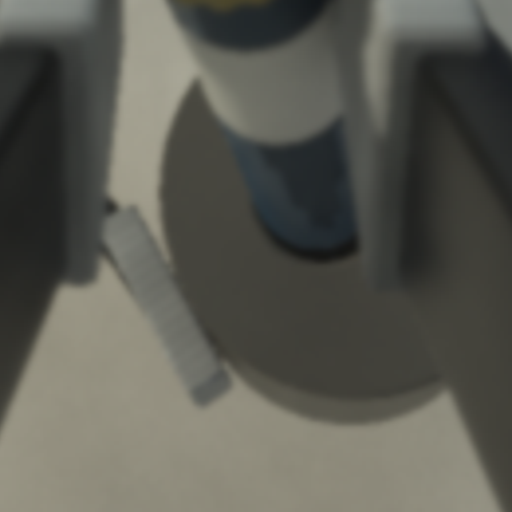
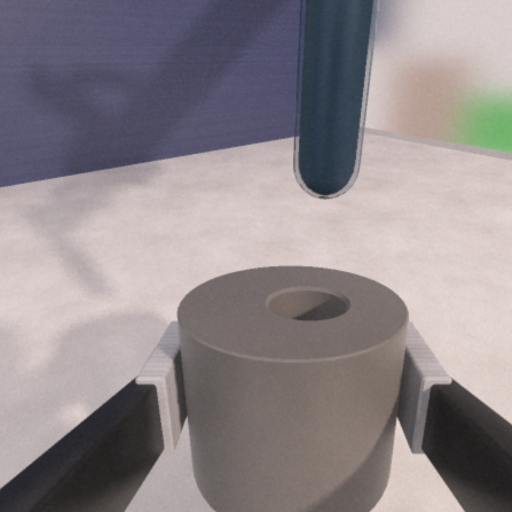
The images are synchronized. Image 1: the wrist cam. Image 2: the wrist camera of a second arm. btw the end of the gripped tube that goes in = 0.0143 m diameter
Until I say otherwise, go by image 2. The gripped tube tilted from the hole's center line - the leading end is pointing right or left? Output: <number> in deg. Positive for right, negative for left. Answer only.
-2
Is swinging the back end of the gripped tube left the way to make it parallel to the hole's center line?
yes
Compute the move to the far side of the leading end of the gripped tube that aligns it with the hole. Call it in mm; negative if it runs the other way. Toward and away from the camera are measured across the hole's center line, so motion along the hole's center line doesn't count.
-5
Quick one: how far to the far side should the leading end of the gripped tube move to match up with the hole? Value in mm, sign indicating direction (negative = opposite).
-5
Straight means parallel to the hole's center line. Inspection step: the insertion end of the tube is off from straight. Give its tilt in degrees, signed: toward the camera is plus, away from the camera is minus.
-5°
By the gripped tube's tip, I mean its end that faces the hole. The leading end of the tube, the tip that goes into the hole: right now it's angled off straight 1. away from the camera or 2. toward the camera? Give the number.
1
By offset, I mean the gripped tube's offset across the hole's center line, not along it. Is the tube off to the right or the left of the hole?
It's off to the right.
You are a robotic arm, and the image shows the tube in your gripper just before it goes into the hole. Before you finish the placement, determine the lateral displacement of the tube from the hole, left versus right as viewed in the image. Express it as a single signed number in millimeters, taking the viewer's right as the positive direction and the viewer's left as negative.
+3 mm
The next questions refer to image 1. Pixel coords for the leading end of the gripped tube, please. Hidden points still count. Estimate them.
(318, 198)
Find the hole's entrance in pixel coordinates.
(320, 191)
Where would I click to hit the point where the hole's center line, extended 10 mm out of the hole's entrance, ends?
(320, 174)
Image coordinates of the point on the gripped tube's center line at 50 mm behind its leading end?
(272, 43)
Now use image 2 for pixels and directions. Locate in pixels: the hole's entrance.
(307, 301)
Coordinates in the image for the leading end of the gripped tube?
(323, 197)
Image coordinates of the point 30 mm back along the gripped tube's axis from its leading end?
(336, 39)
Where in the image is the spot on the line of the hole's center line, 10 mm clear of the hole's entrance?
(308, 259)
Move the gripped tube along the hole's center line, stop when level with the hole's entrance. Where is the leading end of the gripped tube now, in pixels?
(320, 294)
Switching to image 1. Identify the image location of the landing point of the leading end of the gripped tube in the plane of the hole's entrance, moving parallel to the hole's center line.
(319, 236)
